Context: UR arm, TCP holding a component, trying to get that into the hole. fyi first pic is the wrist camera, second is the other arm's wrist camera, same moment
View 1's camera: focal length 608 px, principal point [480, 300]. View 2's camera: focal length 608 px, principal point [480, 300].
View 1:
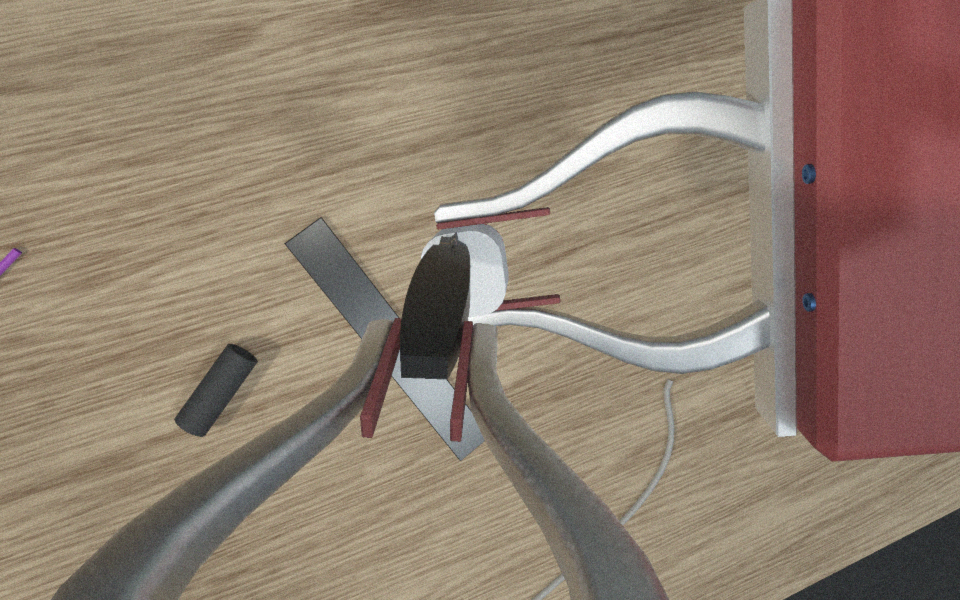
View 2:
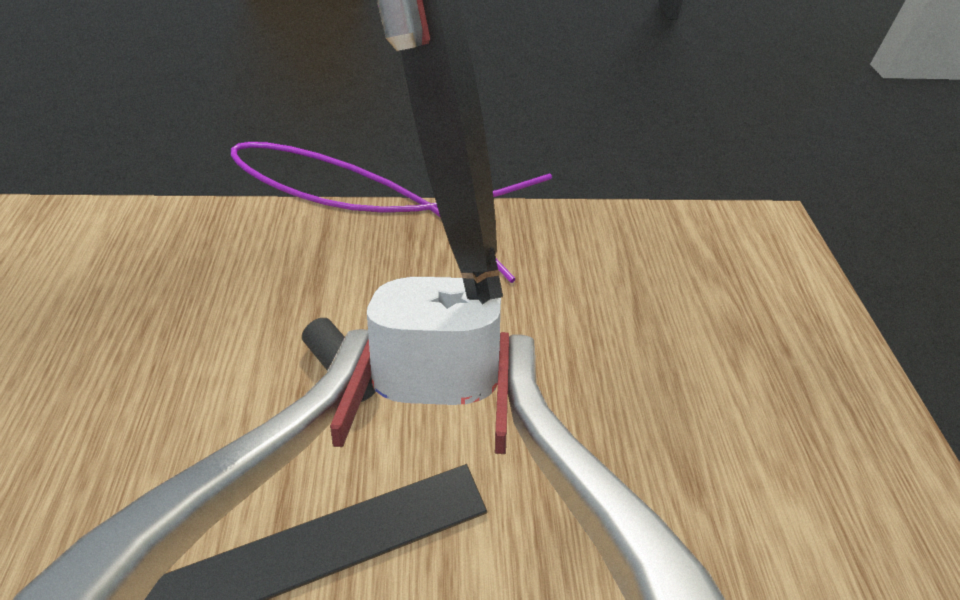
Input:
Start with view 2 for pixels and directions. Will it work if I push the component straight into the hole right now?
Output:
No. Tilt the component's tail end 11.2 deg right, pivoting on its tip. Twist it 10.1 deg counterclockwise, as seen from its tail end. Move the component 7.3 mm left and 0.6 mm farther from the camera. Then slide it straight in.
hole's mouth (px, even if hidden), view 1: [456, 267]
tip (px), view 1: [452, 243]
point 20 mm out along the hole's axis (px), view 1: [446, 285]
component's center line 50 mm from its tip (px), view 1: [432, 330]
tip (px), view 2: [486, 295]
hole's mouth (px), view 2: [449, 298]
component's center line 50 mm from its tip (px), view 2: [430, 22]
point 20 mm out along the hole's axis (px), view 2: [448, 200]
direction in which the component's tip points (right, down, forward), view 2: [0.18, 0.88, 0.43]
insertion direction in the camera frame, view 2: [-0.01, 0.90, 0.43]
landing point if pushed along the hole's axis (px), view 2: [486, 299]
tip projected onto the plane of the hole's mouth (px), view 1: [453, 243]
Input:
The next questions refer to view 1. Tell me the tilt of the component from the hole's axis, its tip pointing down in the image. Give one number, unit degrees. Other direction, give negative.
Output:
-10.8
